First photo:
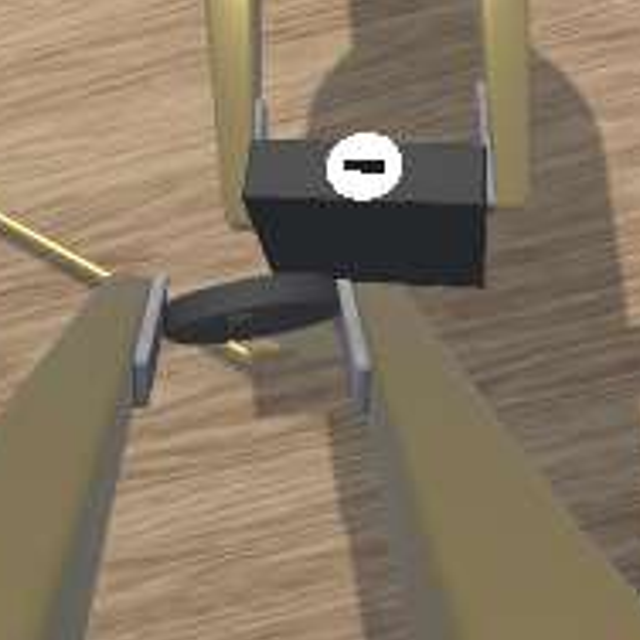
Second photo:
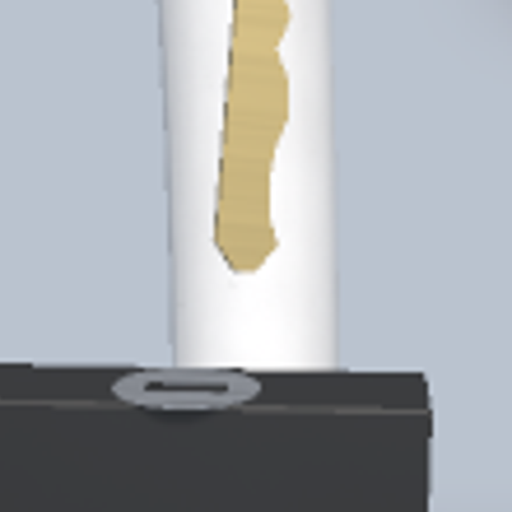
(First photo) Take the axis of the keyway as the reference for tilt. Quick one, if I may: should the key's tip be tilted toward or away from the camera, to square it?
Toward

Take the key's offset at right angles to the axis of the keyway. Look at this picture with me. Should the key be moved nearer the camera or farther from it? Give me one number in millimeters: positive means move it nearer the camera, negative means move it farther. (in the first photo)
-31.9 mm

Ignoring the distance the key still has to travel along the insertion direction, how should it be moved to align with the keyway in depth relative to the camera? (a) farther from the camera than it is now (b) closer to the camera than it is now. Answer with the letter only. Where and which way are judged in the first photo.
a

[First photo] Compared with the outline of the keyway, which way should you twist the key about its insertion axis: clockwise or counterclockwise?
Twist it clockwise.

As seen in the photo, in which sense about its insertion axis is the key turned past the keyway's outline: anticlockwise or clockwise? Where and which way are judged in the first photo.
anticlockwise

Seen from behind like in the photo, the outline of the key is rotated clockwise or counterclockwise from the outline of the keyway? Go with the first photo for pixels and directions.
counterclockwise

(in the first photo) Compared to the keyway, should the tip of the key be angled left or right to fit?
Left.

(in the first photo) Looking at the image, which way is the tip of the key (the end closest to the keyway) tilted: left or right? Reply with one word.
right

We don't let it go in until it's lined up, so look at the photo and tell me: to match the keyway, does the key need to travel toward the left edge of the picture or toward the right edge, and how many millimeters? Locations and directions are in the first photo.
Toward the right edge, 13.1 mm

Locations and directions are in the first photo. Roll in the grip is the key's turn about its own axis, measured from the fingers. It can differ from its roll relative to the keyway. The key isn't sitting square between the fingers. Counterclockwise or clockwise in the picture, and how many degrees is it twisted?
Counterclockwise, 11°
